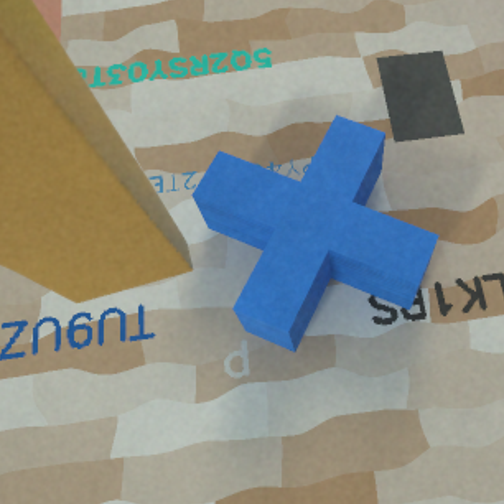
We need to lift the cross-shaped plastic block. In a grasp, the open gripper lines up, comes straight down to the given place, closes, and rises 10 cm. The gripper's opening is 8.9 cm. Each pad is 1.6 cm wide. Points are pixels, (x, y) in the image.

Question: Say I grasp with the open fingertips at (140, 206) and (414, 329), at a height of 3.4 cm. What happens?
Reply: The fingers miss it, and close on air.
